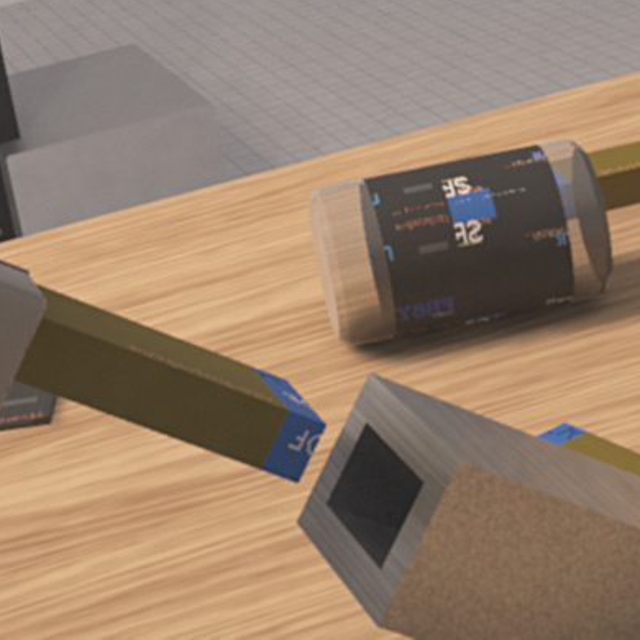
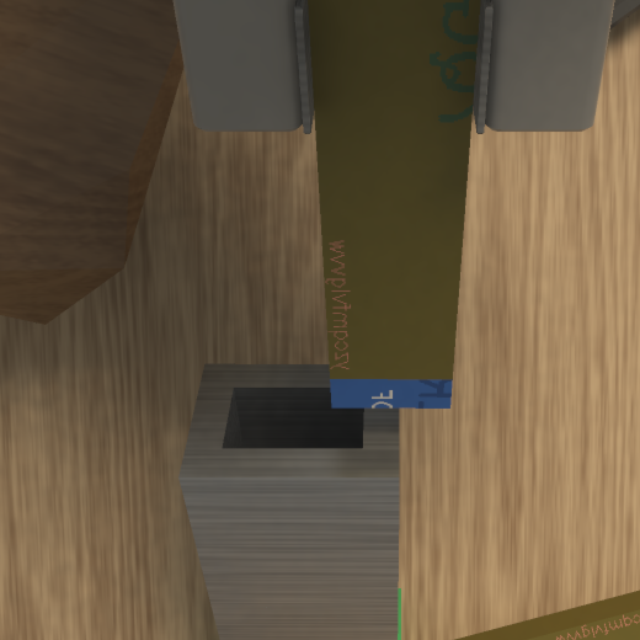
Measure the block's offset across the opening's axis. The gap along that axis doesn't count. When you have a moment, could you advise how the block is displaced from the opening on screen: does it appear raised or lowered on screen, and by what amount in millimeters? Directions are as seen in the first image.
Raised, 4.6 mm
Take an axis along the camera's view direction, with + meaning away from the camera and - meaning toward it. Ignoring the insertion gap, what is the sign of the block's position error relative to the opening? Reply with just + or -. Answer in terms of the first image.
+
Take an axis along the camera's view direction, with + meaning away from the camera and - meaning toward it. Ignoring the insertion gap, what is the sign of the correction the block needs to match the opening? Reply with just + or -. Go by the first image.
-
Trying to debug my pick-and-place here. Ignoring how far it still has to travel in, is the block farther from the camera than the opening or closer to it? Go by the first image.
Farther
